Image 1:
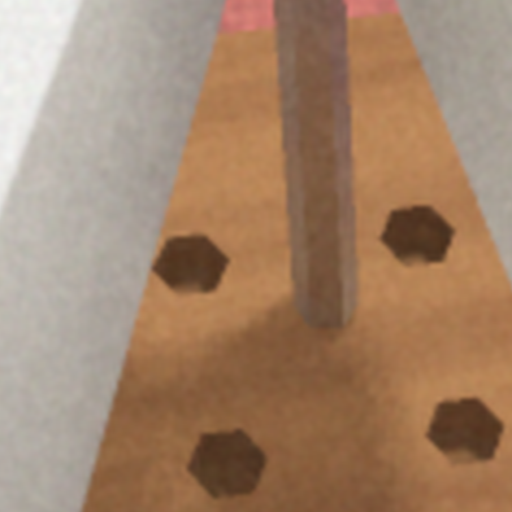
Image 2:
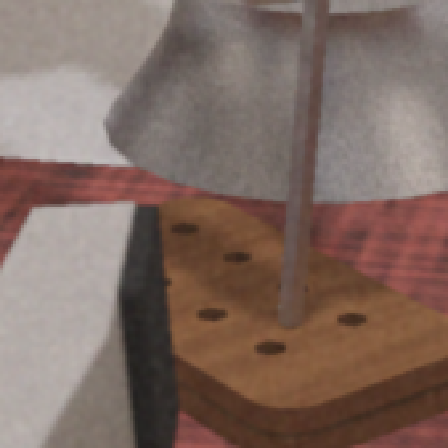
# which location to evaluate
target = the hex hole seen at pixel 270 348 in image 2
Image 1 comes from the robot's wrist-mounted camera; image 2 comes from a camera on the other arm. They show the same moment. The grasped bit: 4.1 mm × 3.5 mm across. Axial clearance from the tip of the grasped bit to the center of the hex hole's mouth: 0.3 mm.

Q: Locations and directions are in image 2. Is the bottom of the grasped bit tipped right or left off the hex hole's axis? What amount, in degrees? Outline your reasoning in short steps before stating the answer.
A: Bottom at [290, 322]
30 mm back along its center line: [306, 124]
If it were straight, that would be at [288, 125]
The difference has a component of 18.5 px right
At about 7.29 px/mm, that's 18.5 / 7.29 = 2.5 mm
Its upper end leans asin(2.5 / 30) = 5° that way, so its bottom points left
So: left, 5 deg

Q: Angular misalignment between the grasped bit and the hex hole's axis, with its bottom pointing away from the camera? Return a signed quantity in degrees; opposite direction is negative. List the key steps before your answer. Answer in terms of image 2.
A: If it were straight, the grasped bit would be seen about 64° from end-on
It's seen about 65° from end-on
Its upper end leans 65 - 64 = 1° away from the camera, so its bottom points toward the camera
So: -1

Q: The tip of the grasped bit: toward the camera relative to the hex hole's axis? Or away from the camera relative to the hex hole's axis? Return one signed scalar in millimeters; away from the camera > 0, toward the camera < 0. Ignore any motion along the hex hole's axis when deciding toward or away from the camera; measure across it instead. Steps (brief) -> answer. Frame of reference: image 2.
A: Image 2: bottom at [290, 322], hex hole at [270, 348]
Image 1: bottom at [326, 305], hex hole at [417, 235]
Let g be the gap along the axis, d the offset away from image 2's camera, and s the offset to the right in image 2
s ≈ 2.8 mm
In image 2 it looks 3.6 mm out along the axis: 0.9 g + 0.44 d = 3.6
In image 1 it looks -5.0 mm out along the axis: 0.56 g - 0.78 d + 0.27 s = -5.0
Solving: g = 0.3 mm, d = 7.6 mm
So: 7.6
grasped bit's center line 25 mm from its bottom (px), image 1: [312, 51]
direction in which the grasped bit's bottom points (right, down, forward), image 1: [0.05, 0.74, 0.68]
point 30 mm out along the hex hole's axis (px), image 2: [267, 147]
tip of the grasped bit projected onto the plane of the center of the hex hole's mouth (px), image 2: [290, 324]
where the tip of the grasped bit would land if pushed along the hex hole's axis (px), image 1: [326, 308]

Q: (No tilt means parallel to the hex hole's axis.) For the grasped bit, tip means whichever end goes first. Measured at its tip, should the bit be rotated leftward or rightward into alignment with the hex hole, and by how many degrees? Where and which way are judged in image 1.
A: Leftward, 5°

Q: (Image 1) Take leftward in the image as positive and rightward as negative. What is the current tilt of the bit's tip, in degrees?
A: -5°
